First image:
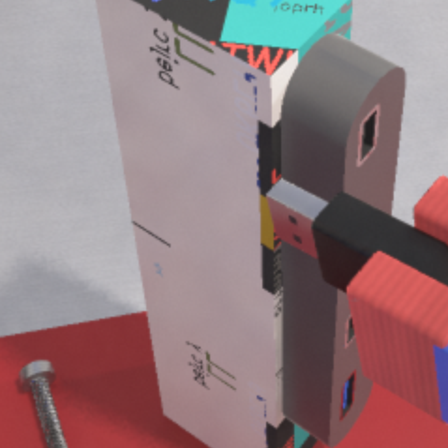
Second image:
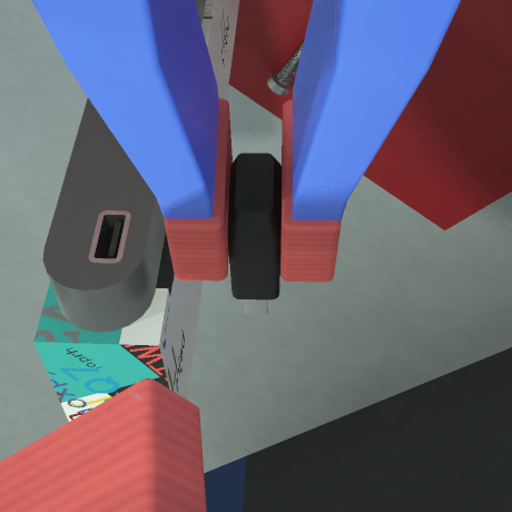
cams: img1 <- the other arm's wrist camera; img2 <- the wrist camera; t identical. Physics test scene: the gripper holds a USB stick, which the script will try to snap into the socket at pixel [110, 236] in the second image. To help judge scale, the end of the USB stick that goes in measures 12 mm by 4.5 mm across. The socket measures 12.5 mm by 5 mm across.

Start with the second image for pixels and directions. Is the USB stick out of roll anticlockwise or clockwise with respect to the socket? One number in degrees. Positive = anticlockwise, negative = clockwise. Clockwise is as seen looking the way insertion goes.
2

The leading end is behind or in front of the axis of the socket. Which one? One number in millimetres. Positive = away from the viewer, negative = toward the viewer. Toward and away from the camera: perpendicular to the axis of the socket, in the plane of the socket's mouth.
-22.9

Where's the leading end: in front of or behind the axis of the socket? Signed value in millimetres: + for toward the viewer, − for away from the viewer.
22.9

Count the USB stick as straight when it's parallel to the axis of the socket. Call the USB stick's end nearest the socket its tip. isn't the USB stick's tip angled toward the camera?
no

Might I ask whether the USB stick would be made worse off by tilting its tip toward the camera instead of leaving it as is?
No

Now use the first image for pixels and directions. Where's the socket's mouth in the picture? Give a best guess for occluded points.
(368, 135)

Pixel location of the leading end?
(278, 207)

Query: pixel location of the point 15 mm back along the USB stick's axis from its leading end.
(344, 243)

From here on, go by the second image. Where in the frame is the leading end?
(257, 288)

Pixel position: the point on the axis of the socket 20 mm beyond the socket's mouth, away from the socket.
(93, 174)

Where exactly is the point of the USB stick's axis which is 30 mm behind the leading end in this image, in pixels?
(255, 212)

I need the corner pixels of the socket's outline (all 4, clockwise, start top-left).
(104, 214), (126, 215), (116, 258), (93, 258)

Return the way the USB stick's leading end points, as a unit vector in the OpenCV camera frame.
[-0.01, 0.52, 0.85]

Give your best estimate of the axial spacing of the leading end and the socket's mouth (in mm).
2.2 mm

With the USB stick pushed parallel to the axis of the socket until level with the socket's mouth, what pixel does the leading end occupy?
(257, 294)

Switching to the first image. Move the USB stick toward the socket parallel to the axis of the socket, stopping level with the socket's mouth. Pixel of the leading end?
(268, 201)

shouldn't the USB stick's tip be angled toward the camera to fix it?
yes

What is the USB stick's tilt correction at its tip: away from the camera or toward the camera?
The tip needs 9° toward the camera.
